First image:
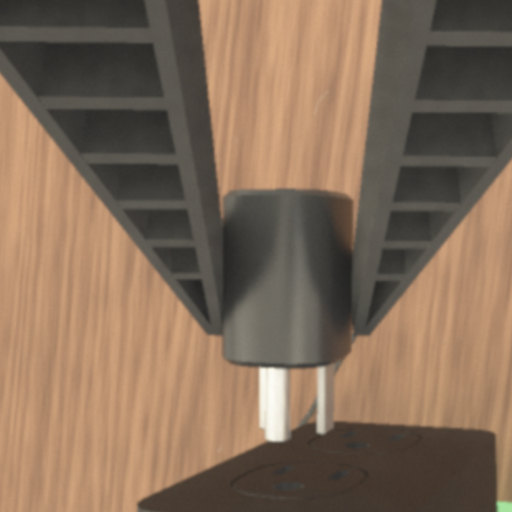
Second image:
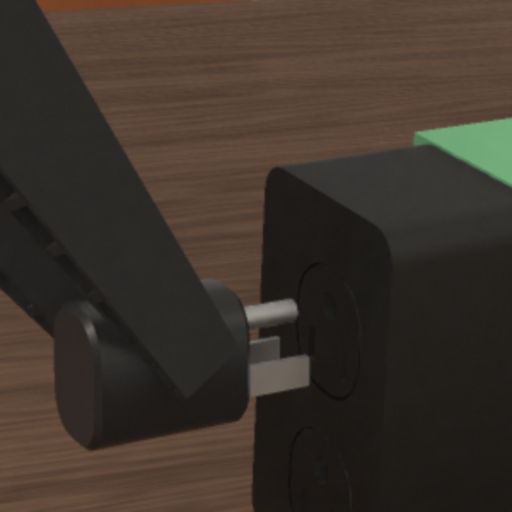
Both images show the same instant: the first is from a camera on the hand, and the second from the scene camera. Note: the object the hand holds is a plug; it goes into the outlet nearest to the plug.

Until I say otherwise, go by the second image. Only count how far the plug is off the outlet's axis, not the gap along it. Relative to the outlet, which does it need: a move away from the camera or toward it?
away
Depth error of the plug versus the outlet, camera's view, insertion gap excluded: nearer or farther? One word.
nearer
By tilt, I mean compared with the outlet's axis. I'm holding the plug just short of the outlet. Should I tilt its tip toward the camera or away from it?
Away from the camera.
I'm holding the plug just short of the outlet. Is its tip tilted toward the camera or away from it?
Toward the camera.
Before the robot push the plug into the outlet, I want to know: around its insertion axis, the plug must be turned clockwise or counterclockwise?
Clockwise
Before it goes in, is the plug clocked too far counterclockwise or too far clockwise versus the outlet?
counterclockwise
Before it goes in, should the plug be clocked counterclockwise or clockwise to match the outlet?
clockwise
